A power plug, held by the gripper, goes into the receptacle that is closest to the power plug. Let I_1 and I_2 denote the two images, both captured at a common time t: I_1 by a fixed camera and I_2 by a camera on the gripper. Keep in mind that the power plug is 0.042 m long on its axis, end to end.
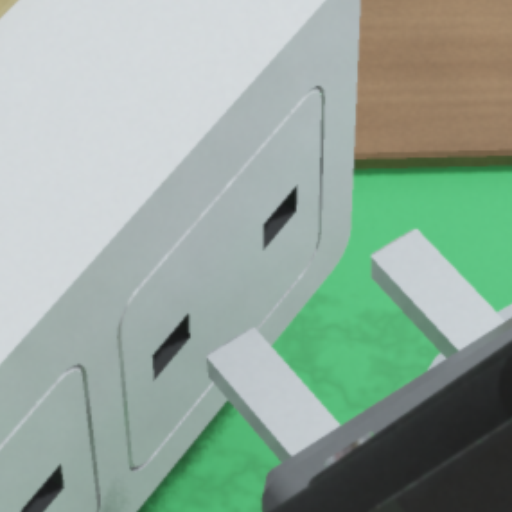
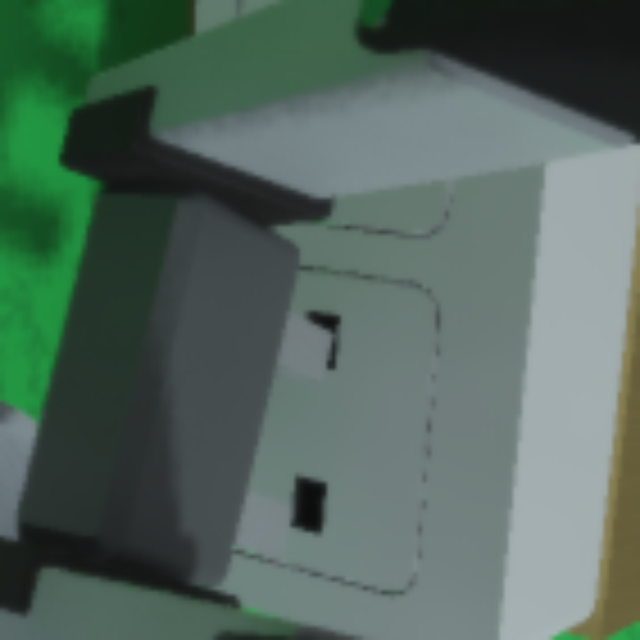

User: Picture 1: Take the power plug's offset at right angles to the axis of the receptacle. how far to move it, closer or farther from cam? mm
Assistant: farther, 3.5 mm

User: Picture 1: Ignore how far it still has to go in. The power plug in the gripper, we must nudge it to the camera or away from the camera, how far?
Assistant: Away from the camera, 3.5 mm.

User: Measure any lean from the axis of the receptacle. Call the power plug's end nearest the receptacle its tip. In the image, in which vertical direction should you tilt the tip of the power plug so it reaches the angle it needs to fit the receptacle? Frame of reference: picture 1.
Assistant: Down

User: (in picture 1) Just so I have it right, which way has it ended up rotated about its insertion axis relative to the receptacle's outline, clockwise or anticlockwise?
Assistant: Anticlockwise

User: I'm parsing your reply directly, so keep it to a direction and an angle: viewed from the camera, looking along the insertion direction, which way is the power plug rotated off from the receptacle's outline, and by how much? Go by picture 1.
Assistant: counterclockwise 3°

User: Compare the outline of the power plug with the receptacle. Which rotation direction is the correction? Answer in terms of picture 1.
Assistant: Clockwise

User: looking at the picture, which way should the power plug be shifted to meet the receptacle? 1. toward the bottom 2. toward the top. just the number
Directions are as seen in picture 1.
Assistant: 1

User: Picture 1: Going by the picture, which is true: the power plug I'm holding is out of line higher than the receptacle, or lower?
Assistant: higher

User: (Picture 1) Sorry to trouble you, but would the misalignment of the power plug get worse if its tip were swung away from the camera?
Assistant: Yes

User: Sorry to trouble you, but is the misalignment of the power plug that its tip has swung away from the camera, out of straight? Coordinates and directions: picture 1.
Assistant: Yes
